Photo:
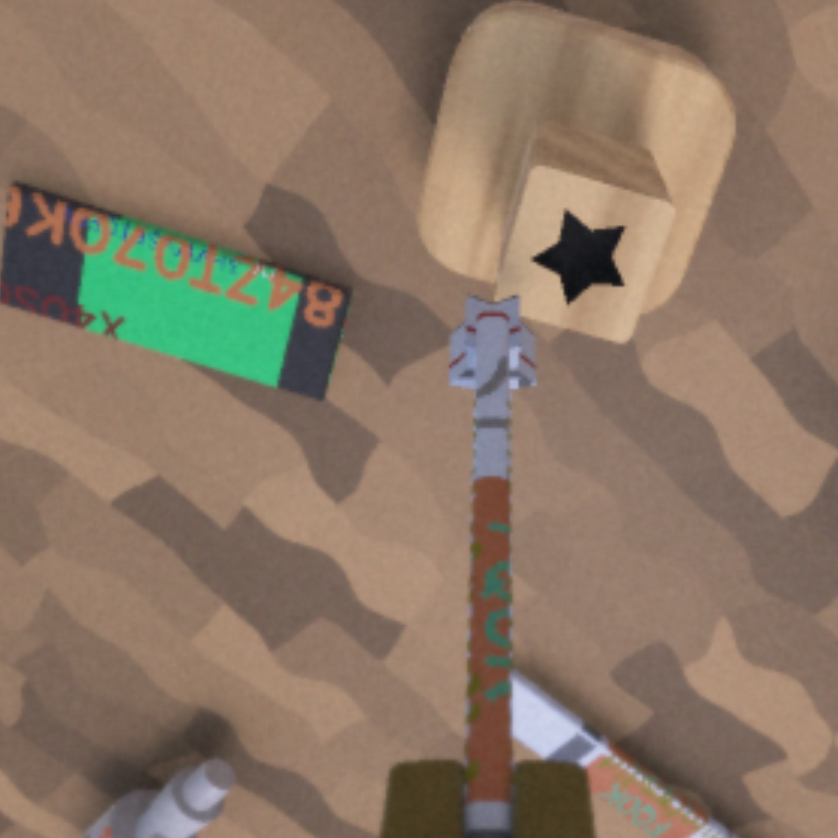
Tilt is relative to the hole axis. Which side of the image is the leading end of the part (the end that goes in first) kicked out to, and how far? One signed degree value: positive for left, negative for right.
2°

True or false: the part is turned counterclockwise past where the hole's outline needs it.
True

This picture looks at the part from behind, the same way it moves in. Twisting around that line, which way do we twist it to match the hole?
Clockwise.

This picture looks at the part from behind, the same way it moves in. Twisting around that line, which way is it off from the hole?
Counterclockwise.

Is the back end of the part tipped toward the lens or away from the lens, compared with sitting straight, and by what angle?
Away from the lens, 17°

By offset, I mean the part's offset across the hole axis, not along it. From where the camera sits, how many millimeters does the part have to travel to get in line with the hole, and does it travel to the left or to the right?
9.2 mm, to the right

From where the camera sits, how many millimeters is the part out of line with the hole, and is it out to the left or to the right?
9.2 mm, to the left

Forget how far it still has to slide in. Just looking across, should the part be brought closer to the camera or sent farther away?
closer
